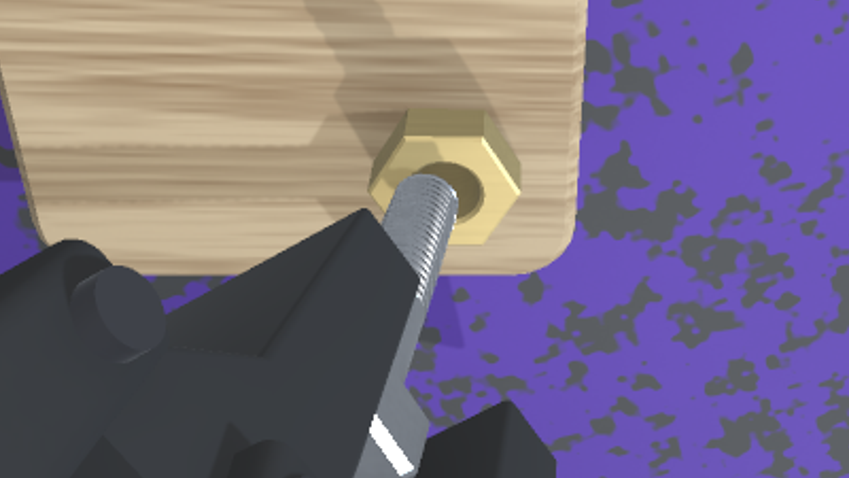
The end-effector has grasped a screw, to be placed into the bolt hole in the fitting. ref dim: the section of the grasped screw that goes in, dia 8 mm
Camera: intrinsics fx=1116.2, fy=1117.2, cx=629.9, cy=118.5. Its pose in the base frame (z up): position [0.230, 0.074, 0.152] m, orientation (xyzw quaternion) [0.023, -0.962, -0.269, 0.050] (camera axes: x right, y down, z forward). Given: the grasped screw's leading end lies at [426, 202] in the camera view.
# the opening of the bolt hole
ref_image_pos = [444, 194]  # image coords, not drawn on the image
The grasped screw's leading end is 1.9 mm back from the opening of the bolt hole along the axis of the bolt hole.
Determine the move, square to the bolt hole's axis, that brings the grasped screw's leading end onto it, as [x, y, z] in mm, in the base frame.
[-2.1, 0.2, 0.0]
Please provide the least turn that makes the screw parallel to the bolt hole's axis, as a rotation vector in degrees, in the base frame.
[-8, -5, 0]
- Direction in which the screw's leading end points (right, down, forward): [0.00, -0.38, 0.92]
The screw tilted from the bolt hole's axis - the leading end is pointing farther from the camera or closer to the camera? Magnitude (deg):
Farther, 8°
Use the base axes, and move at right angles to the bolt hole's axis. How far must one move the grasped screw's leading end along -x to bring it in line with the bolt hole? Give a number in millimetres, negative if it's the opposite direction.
2.1
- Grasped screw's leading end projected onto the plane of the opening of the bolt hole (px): [427, 193]
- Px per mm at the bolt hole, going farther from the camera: 6.8
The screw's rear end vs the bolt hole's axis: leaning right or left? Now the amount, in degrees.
Left, 6°
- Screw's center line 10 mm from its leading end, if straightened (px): [419, 254]
